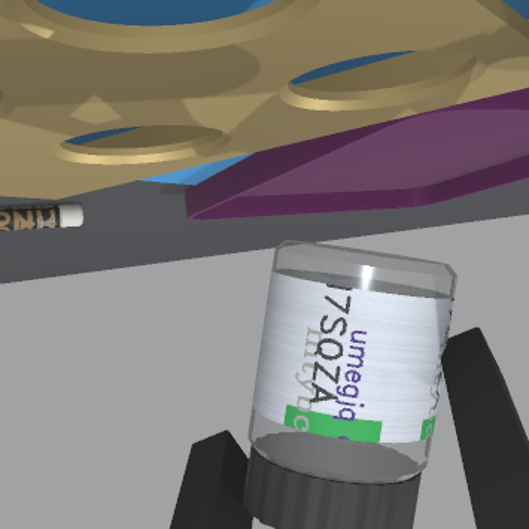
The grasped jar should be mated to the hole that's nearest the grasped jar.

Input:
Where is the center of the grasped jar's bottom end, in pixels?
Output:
(367, 252)
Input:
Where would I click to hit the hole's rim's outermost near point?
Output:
(381, 56)
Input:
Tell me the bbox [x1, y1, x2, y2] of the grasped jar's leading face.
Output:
[286, 240, 449, 264]
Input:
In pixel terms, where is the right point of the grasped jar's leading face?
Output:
(449, 264)
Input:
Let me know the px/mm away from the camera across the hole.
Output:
1.1
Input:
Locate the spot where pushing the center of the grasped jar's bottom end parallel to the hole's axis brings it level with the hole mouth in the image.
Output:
(345, 74)
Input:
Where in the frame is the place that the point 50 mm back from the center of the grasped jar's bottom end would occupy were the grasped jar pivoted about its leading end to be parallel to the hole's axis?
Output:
(397, 492)
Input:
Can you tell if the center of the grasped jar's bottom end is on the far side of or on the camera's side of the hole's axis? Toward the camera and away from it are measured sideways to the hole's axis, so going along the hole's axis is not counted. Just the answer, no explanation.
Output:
camera's side
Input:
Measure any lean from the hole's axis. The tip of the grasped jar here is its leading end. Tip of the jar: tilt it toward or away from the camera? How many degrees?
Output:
Away, 4°
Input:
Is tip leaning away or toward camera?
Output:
toward
